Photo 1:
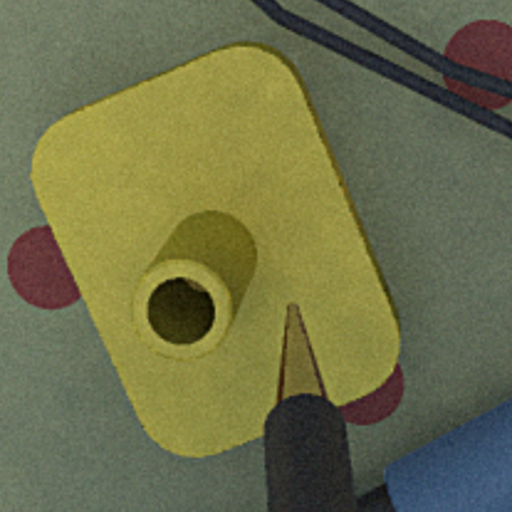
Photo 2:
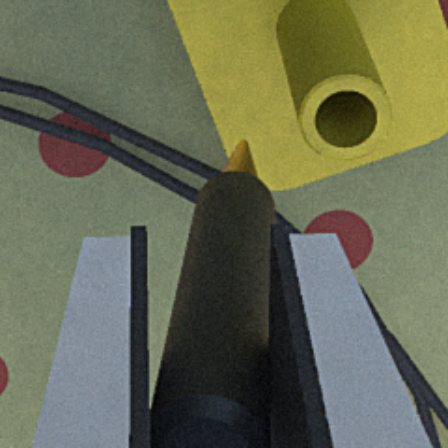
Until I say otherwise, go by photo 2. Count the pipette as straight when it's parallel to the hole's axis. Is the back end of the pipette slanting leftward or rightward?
It slants leftward.

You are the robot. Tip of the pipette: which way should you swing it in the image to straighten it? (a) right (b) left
b

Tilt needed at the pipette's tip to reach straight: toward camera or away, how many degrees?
Toward, 13°

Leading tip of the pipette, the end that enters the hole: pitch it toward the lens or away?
Toward the lens

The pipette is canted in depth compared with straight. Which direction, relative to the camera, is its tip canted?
Away from the camera

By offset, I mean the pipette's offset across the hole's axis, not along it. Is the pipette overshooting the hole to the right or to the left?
left

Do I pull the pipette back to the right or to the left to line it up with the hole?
right

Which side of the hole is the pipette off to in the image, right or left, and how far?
Left, 12.4 mm
